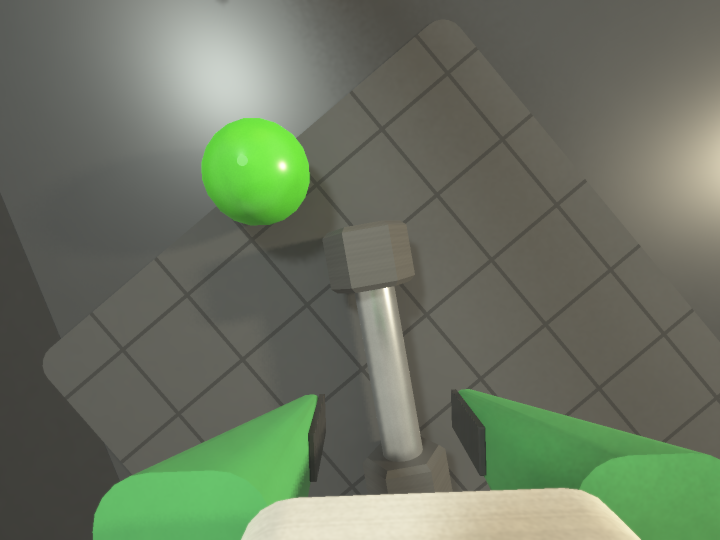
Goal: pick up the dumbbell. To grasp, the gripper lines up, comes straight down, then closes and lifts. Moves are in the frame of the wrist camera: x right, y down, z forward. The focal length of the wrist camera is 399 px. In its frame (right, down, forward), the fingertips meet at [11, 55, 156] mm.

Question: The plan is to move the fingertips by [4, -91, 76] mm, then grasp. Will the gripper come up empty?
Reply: Yes

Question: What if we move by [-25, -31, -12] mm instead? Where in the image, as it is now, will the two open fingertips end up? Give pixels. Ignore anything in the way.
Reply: [252, 337] and [388, 332]

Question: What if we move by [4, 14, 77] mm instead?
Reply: [343, 389] and [427, 386]

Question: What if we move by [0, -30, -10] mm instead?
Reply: [323, 341] and [457, 336]

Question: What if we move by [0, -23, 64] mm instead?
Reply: [335, 328] and [424, 325]
